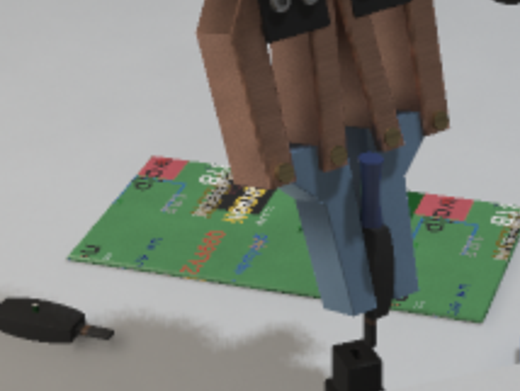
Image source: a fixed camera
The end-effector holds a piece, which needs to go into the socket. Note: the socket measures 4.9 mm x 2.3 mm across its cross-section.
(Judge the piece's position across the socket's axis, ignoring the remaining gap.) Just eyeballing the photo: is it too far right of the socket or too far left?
It's too far right.
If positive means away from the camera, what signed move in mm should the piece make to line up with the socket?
-2.3 mm
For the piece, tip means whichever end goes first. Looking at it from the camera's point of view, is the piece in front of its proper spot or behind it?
behind
